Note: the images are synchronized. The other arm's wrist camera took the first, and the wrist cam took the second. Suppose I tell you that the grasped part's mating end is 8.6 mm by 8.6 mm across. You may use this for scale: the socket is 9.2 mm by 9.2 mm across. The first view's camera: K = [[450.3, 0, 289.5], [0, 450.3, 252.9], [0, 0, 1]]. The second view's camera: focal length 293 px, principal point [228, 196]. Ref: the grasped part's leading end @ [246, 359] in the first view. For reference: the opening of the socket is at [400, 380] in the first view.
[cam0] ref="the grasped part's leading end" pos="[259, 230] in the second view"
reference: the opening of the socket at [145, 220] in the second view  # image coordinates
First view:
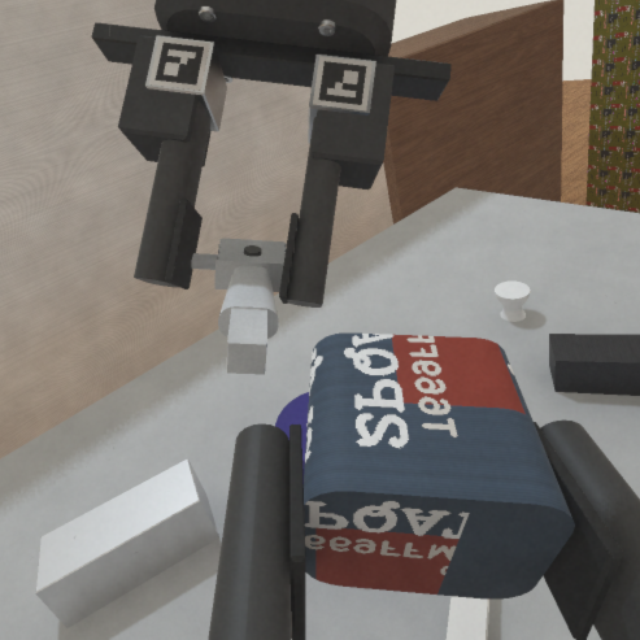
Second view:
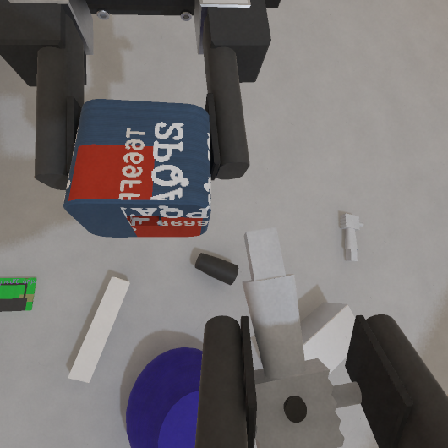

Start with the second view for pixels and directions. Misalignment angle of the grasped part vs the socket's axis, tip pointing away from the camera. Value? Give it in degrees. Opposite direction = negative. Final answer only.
-9
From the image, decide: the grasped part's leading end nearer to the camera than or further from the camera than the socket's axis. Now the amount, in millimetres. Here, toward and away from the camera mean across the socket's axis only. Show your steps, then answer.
The second view: tip at [259, 230], socket at [145, 220]
The first view: tip at [246, 359], socket at [400, 380]
Let g be the gap along the axis, d the offset away from the second view's camera, and s the offset to the right in the second view
s ≈ 32.8 mm
In the second view it looks 1.3 mm out along the axis: 0.95 g + 0.31 d - 0.06 s = 1.3
In the first view it looks 7.0 mm out along the axis: 0.77 g - 0.62 d + 0.15 s = 7.0
Solving: g = 3.2 mm, d = 0.7 mm
Final answer: Further, 0.7 mm
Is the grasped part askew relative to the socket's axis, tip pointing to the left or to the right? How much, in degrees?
Left, 8 deg
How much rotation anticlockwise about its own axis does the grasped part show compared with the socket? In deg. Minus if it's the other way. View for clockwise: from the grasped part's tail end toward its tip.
7
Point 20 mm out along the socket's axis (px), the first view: [390, 315]
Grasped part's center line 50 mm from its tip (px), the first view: [252, 258]
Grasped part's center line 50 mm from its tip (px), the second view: [294, 423]
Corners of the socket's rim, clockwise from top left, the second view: [125, 215], [160, 215], [163, 225], [131, 225]
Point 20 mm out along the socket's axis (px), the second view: [140, 294]
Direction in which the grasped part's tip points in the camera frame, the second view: [-0.16, -0.96, 0.22]
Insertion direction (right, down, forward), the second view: [-0.04, -0.92, 0.39]
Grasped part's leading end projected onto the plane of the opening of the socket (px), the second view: [258, 220]
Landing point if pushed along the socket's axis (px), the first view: [244, 370]
